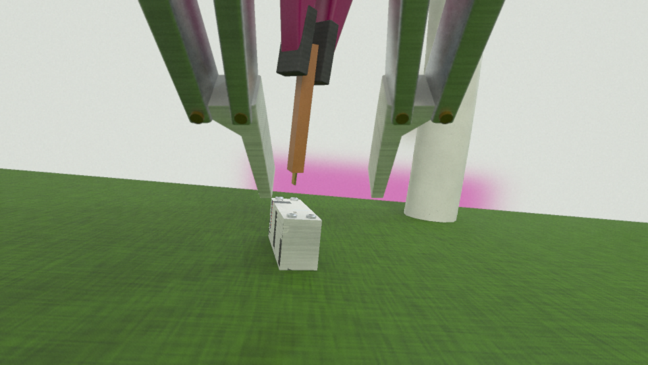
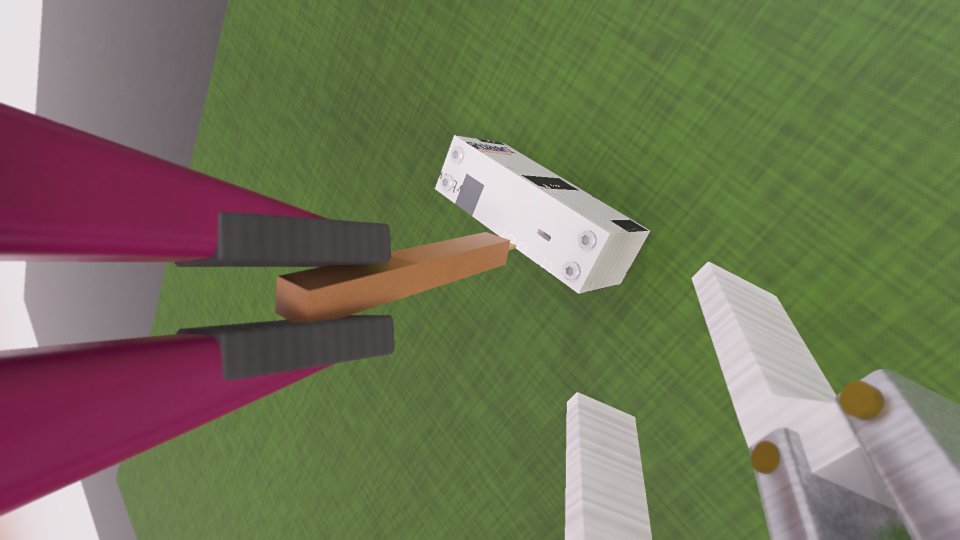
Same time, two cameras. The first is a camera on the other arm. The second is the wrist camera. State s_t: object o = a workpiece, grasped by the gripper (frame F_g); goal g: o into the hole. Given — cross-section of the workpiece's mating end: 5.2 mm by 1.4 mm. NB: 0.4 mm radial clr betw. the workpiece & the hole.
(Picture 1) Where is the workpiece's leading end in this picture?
(293, 184)
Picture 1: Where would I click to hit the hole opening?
(295, 212)
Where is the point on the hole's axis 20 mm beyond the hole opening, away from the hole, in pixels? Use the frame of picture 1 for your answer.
(297, 181)
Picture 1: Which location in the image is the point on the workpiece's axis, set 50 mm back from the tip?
(302, 102)
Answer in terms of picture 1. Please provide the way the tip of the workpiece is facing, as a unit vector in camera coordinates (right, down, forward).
[-0.13, 0.96, 0.26]
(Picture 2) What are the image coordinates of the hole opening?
(543, 235)
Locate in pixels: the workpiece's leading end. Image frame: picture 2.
(509, 244)
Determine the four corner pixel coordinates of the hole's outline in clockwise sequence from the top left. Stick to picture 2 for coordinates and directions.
(538, 228), (551, 236), (548, 242), (536, 233)
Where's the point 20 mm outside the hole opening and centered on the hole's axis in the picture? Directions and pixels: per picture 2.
(507, 237)
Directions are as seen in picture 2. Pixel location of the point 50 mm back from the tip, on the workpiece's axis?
(405, 272)
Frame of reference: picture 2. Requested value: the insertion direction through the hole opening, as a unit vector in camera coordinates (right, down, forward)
[0.65, -0.08, 0.75]
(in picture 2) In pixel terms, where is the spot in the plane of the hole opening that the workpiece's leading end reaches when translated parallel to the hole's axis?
(541, 241)
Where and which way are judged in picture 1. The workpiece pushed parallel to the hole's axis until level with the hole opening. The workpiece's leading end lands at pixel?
(291, 212)
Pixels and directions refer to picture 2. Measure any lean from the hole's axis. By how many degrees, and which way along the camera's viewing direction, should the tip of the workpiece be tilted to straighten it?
8° toward the camera
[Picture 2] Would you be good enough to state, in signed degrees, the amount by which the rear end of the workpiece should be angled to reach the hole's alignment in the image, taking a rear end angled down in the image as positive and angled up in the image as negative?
-5°
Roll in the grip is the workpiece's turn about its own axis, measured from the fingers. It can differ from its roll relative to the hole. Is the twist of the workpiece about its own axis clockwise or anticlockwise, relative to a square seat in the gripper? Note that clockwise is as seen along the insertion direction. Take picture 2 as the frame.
Clockwise
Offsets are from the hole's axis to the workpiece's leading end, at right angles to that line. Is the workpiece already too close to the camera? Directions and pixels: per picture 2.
No
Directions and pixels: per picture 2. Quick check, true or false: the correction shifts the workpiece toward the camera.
True
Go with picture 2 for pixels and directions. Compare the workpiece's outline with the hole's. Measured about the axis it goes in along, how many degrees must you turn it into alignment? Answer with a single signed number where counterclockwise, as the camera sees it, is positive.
-14 degrees
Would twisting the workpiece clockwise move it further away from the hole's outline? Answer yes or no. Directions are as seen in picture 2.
No
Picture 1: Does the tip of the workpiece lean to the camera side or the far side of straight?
It leans to the far side, by 9°.
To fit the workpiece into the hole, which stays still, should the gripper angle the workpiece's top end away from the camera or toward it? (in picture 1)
Angle the top end 9 degrees away from the camera.
